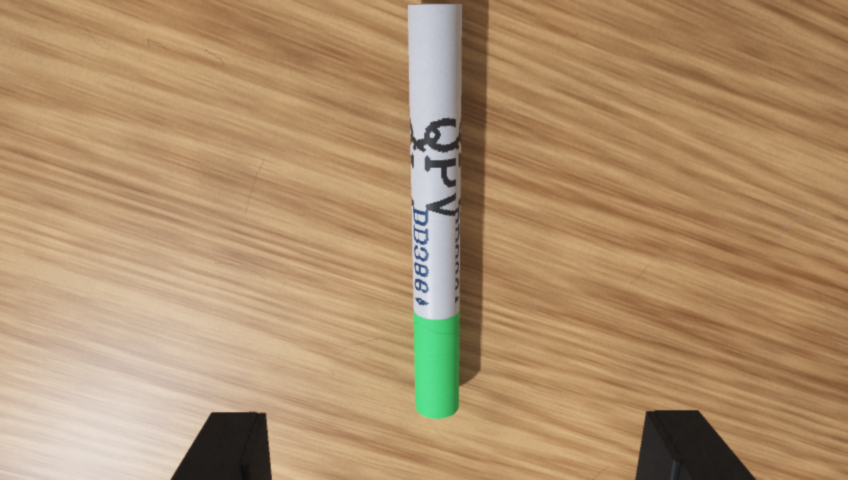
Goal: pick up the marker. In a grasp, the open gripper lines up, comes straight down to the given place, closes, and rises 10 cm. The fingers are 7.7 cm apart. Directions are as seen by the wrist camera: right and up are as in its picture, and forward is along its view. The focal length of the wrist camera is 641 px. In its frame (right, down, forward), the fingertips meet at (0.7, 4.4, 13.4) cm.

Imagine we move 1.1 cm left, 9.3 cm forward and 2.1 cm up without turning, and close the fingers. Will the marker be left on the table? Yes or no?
No

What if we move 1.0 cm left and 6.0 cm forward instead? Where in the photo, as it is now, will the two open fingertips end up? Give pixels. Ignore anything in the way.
(286, 385) and (541, 384)

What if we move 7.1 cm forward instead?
(323, 377) and (565, 377)

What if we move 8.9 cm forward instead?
(332, 366) and (553, 365)
